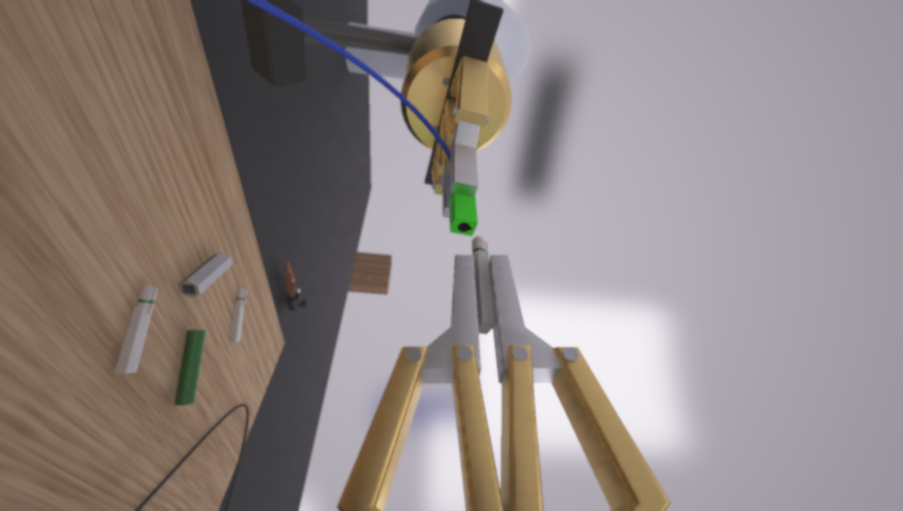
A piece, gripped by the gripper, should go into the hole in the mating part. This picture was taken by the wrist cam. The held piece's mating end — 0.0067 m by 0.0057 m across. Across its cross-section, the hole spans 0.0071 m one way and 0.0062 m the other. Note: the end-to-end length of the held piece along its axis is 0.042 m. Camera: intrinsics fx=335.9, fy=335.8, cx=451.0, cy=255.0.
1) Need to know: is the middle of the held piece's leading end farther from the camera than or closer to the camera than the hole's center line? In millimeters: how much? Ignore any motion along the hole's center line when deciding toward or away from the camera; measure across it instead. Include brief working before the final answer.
Leading end at (478, 239), hole at (463, 227)
Gap along the axis ≈ 14.8 mm
Pushed straight in, it lands at (475, 216)
Its miss has a component of 10.0 px closer to the camera
Scale that way ≈ 1.57 px/mm
Offset = 10.0 / 1.57 = 6.4 mm
Answer: 6.4 mm closer
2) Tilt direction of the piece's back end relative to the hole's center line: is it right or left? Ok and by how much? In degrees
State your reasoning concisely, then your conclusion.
Leading end at (478, 239)
30 mm back along its center line: (482, 298)
If it were straight, that would be at (483, 298)
The difference has a component of 0.8 px left
At about 2.71 px/mm, that's 0.8 / 2.71 = 0.3 mm
Its back end leans asin(0.3 / 30) = 1° that way, so its leading end points right
Answer: 1° left
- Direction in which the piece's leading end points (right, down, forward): [0.00, -0.75, 0.66]
